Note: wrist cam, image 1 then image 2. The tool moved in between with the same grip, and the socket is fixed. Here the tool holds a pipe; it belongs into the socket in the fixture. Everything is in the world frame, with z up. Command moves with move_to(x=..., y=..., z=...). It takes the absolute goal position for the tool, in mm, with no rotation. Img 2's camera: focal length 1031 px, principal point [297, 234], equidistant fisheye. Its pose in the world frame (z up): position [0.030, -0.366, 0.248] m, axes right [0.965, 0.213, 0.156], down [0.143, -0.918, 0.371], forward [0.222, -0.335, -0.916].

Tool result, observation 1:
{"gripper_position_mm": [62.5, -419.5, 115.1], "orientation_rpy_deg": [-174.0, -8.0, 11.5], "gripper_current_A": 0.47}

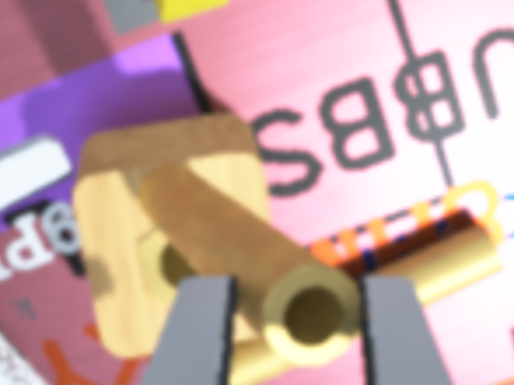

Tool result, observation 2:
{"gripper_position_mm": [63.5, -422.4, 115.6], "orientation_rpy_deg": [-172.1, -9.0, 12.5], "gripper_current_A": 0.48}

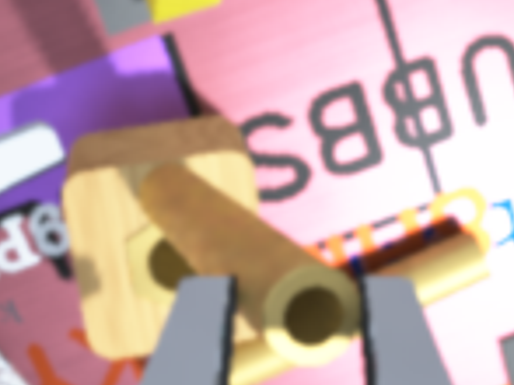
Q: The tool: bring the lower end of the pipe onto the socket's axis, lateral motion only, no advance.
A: move_to(x=68.7, y=-439.2, z=115.6)
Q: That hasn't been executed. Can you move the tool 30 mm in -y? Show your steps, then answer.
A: Now at [63.5, -422.4, 115.6]
Move by [0.0, -30.0, 0.0]
x: 63.5 + 0.0 = 63.5
y: -422.4 - 30.0 = -452.4
z: 115.6 + 0.0 = 115.6
Answer: move_to(x=63.5, y=-452.4, z=115.6)
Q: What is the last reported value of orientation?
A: [-172.1, -9.0, 12.5]
